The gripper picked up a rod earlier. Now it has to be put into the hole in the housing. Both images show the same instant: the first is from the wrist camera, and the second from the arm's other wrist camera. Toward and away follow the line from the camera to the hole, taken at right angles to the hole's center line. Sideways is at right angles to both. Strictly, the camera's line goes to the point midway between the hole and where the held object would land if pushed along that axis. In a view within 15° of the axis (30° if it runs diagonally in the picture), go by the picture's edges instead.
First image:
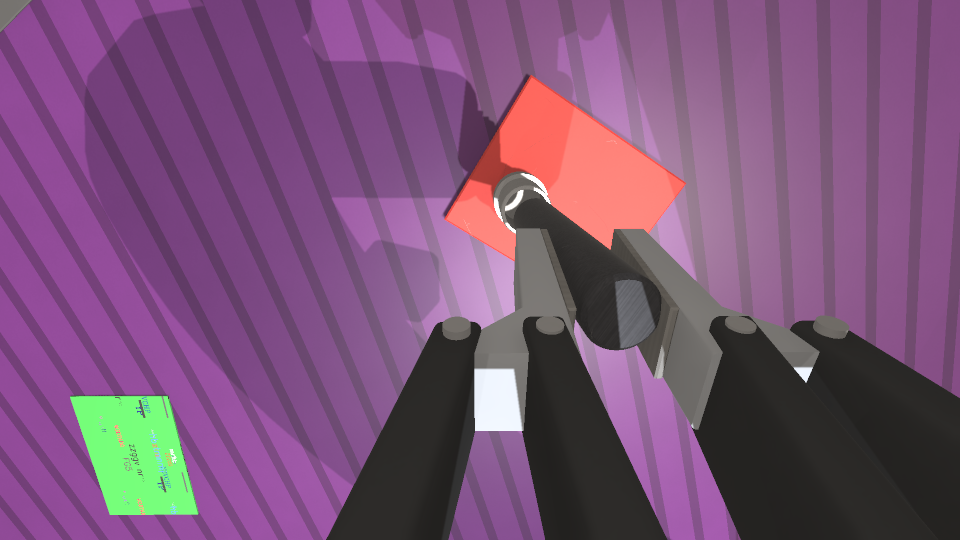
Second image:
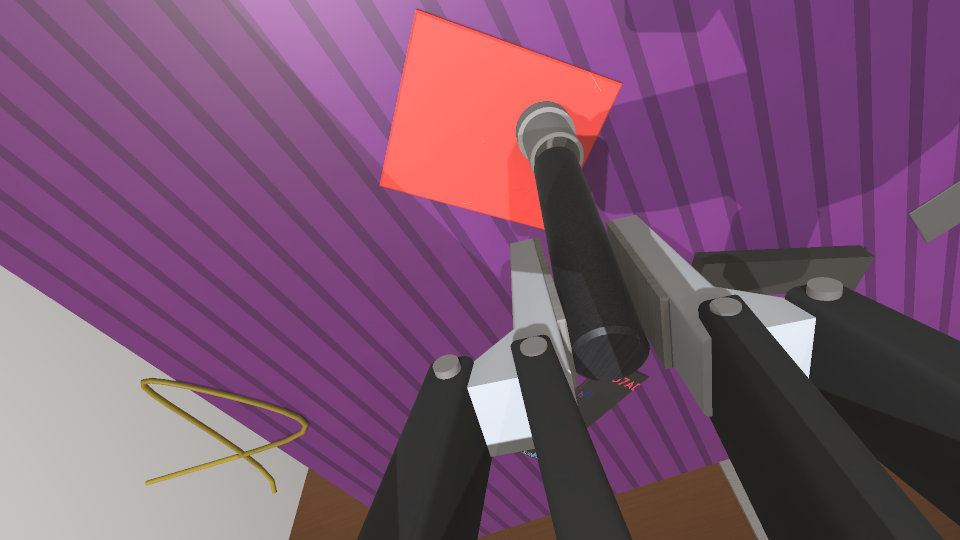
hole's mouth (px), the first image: (526, 211)
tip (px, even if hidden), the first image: (534, 219)
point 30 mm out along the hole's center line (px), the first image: (536, 227)
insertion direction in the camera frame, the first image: [-0.02, -0.33, 0.95]
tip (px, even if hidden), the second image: (556, 167)
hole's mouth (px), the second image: (557, 159)
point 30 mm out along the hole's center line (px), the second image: (573, 194)
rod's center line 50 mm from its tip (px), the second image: (577, 241)
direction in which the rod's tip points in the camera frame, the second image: [0.01, -0.61, 0.79]
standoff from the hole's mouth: 9 mm
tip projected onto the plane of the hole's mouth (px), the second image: (551, 157)
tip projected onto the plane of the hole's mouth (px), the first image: (531, 214)
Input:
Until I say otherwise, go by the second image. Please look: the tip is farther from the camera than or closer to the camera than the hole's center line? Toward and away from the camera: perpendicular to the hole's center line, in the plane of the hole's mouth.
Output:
closer
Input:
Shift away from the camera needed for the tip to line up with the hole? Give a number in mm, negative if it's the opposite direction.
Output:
2
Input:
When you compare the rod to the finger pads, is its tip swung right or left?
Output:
right
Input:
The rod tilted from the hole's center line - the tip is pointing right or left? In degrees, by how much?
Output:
right, 4°
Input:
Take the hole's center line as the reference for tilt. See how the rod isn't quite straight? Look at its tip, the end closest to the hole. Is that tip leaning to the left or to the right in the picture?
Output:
Right
